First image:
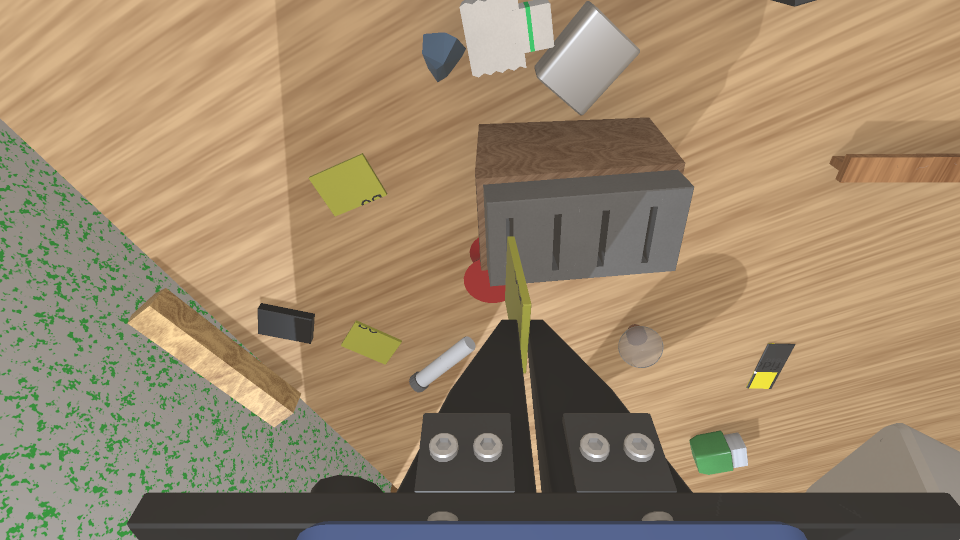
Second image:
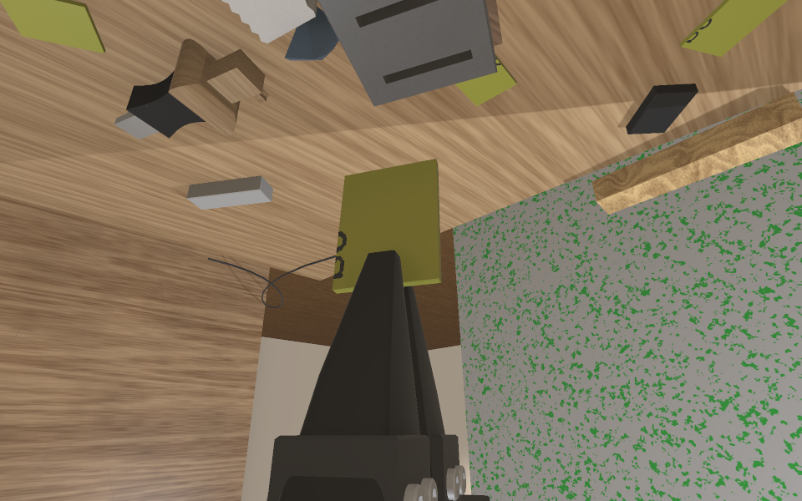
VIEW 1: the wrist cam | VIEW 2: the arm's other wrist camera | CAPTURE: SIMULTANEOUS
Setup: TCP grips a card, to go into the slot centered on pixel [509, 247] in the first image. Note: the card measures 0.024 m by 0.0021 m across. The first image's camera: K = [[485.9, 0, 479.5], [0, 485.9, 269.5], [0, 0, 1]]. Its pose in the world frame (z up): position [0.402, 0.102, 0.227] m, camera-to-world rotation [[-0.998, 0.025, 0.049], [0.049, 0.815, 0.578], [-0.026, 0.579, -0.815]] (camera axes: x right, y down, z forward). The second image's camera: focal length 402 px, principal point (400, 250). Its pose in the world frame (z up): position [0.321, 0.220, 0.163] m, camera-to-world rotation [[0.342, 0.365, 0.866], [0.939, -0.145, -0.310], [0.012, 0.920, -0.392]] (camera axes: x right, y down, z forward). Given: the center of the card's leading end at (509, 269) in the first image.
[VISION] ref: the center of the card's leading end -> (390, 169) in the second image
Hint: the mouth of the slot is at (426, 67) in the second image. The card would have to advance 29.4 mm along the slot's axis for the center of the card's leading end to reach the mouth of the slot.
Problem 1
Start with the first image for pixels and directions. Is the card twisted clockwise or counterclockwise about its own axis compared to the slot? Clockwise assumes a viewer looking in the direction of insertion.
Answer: Clockwise

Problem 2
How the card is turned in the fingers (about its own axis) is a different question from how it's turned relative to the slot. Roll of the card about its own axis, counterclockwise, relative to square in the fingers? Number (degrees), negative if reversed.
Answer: 0

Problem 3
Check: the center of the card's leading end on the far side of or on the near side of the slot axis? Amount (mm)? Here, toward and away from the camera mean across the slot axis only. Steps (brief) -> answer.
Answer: The first image: leading end at (509, 269), slot at (509, 247)
The second image: leading end at (390, 169), slot at (426, 67)
Let g be the gap along the axis, d the offset away from the first image's camera, and s the offset to the right in the first image
s ≈ -1.8 mm
In the first image it looks 6.7 mm out along the axis: 0.55 g + 0.84 d + 0.01 s = 6.7
In the second image it looks 23.0 mm out along the axis: 0.6 g - 0.35 d - 0.72 s = 23.0
Solving: g = 29.6 mm, d = -11.4 mm
Answer: Near side, 11.4 mm

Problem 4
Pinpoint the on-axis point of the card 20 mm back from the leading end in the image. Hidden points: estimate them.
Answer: (518, 311)

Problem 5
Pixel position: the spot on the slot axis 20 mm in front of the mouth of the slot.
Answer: (517, 278)

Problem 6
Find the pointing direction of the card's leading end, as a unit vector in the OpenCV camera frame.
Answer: [-0.07, -0.57, 0.82]

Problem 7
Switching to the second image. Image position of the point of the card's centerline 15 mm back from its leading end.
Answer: (388, 219)

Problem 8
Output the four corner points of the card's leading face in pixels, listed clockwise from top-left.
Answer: (344, 175), (436, 158), (438, 163), (348, 180)

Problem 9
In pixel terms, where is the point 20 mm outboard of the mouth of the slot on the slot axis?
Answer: (427, 121)

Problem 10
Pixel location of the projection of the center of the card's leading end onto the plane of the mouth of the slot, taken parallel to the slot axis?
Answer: (393, 89)

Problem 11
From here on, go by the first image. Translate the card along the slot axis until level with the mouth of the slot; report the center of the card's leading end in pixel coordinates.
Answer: (499, 222)
